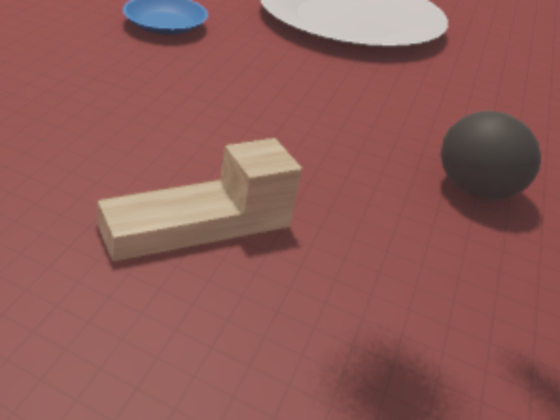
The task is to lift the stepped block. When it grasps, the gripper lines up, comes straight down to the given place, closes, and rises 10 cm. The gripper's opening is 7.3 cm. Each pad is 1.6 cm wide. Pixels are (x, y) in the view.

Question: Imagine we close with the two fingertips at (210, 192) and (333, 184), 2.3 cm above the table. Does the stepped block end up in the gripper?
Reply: Yes.
